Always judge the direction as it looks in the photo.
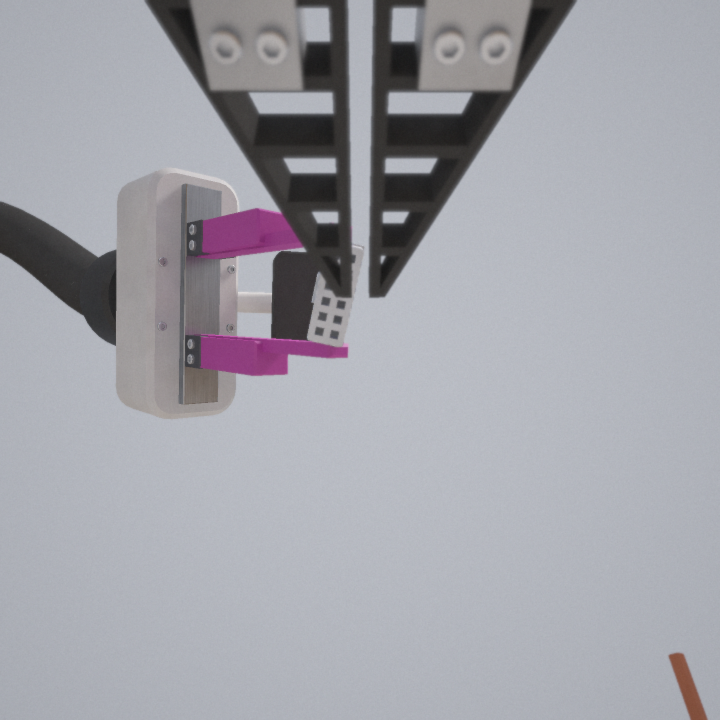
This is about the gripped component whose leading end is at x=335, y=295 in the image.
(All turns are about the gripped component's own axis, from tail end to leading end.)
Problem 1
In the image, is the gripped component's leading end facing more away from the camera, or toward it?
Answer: Toward
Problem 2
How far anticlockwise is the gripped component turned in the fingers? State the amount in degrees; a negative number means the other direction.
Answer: -11
